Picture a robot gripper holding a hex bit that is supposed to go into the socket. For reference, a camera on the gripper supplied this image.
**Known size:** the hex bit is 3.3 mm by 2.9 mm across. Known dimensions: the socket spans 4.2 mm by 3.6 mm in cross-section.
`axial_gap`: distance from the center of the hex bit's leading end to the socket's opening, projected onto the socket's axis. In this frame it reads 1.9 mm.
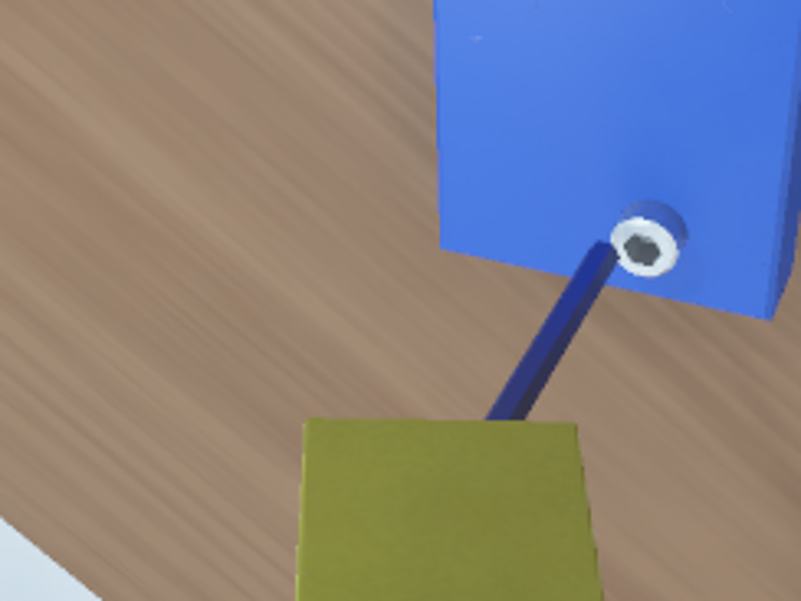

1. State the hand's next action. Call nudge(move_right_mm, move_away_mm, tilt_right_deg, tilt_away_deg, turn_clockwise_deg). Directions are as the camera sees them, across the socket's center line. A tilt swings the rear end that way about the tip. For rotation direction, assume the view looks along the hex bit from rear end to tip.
nudge(3.2, -1.1, 1, -1, -3)

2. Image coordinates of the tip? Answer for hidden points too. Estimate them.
[605, 252]

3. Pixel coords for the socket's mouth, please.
[642, 250]

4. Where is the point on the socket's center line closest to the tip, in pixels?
[636, 260]

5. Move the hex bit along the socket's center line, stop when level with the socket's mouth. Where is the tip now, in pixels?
[610, 242]

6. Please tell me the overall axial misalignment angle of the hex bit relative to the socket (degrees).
1.3 degrees
